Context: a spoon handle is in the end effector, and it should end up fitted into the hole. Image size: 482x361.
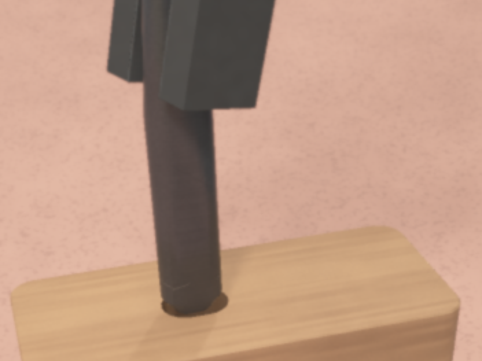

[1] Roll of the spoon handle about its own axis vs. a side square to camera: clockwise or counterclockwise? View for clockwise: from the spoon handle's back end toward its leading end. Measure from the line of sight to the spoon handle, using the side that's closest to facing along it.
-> Counterclockwise
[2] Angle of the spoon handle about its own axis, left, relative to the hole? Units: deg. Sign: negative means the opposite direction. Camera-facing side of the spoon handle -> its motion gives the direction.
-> 0.0
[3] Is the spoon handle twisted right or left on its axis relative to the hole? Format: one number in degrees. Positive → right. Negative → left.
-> 0.0
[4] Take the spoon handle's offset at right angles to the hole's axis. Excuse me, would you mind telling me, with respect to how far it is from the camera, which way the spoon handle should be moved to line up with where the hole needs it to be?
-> Farther from the camera
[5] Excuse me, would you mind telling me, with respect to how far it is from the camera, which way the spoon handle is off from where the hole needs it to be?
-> Too near the camera
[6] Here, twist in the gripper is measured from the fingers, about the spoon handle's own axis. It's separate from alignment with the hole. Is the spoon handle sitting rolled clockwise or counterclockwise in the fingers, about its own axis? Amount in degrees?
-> Clockwise, 22.3°
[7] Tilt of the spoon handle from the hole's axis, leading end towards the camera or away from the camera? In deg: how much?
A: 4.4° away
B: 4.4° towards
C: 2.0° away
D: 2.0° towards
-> C
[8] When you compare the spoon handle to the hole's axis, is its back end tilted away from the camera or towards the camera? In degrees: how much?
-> Towards, 2.0°
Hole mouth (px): x=194, y=302
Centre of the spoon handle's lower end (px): x=192, y=305
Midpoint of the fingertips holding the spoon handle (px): x=179, y=89
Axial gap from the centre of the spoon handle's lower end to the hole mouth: 1.0 mm
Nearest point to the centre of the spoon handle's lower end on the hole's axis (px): x=194, y=299
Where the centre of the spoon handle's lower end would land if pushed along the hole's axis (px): x=192, y=308
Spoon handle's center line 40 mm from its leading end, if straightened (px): x=183, y=145
